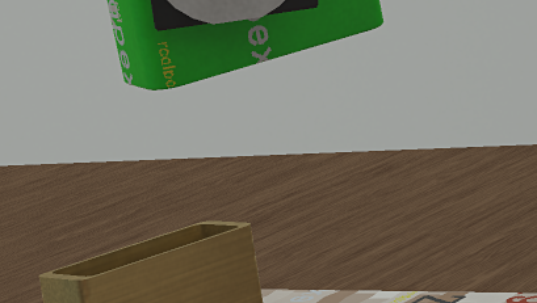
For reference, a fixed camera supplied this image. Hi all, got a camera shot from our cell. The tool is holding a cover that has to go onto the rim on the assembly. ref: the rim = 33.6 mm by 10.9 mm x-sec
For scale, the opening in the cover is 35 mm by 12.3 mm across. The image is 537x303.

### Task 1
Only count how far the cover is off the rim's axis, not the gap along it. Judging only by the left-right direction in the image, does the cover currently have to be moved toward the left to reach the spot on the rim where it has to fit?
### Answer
Yes
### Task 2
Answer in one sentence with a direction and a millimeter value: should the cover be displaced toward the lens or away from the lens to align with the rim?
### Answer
It should be displaced 7.0 mm toward the lens.
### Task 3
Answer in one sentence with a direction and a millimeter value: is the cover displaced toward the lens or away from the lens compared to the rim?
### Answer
It is displaced 7.0 mm away from the lens.
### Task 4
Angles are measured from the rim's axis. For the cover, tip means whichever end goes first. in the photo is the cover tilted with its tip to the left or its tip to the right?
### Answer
right
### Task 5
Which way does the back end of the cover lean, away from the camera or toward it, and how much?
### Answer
Toward the camera, 4.7 degrees.
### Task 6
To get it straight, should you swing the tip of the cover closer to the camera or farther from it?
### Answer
closer
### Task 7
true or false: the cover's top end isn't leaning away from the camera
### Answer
true
